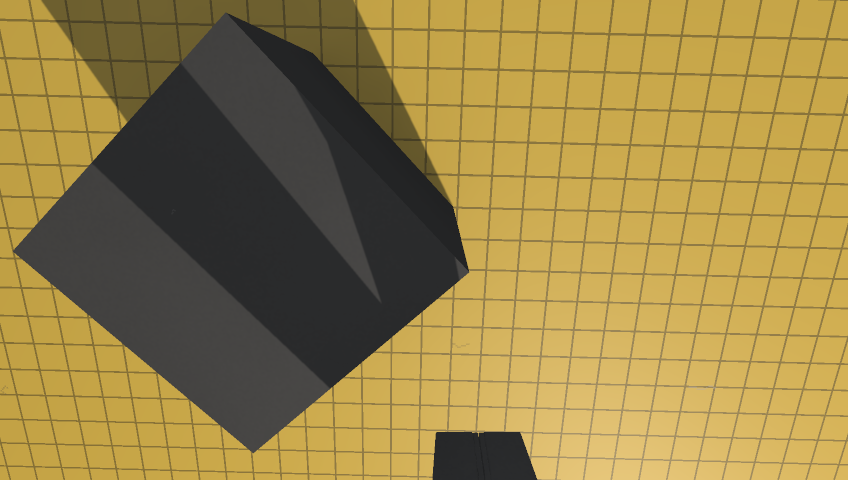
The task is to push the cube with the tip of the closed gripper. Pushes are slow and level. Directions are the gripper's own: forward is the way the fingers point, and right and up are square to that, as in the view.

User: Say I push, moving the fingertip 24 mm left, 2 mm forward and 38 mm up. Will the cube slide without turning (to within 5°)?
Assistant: No

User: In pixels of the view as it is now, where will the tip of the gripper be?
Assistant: (360, 303)
